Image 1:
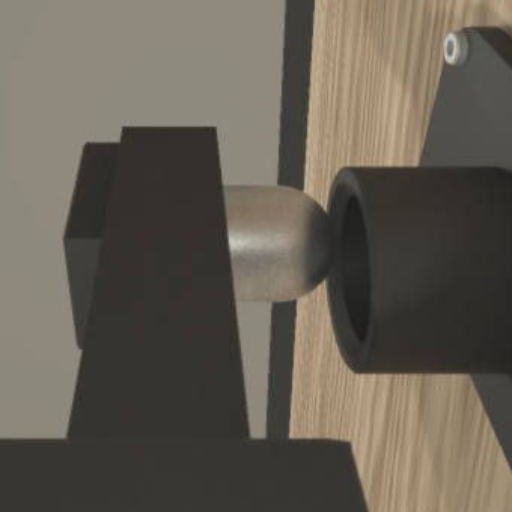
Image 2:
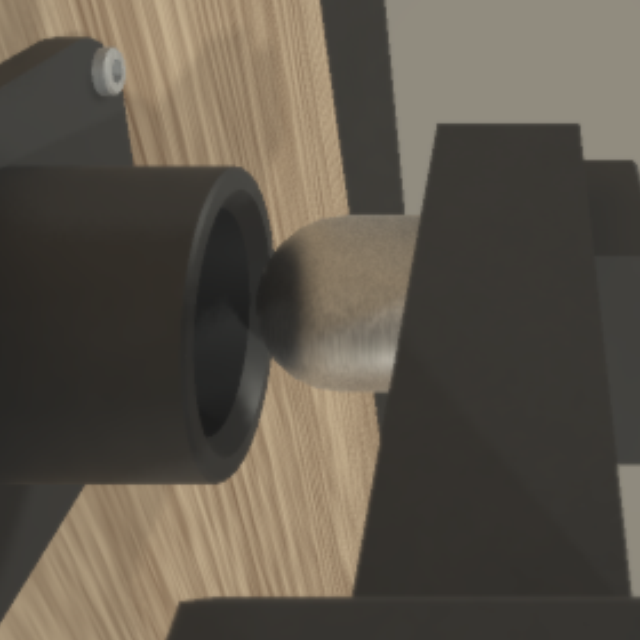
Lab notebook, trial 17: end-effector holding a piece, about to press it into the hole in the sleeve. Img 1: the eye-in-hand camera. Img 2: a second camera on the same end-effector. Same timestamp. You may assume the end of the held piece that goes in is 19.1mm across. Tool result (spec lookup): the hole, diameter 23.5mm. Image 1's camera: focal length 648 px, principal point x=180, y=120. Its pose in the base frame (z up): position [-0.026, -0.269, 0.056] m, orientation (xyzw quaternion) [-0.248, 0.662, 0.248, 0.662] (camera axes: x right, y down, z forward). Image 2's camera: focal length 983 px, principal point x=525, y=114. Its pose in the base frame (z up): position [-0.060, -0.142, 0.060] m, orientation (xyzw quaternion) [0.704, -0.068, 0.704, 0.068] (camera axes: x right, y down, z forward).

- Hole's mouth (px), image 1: x=345, y=266
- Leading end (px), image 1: x=333, y=242
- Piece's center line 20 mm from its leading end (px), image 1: x=213, y=242
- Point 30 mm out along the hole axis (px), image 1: x=159, y=266
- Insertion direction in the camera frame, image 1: [1.00, 0.00, 0.00]
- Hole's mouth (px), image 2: x=237, y=320
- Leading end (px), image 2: x=260, y=302
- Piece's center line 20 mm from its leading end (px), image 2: x=441, y=302
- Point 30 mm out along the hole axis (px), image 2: x=522, y=320
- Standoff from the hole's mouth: 1.1 mm
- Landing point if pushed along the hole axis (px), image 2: x=250, y=302
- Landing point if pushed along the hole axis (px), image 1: x=340, y=242
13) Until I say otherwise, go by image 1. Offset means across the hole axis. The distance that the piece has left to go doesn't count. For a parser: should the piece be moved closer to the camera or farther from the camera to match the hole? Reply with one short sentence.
It should be moved closer to the camera.
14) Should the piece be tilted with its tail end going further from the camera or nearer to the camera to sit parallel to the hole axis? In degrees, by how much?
0°
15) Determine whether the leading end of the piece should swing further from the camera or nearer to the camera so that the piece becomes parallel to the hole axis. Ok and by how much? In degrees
0°
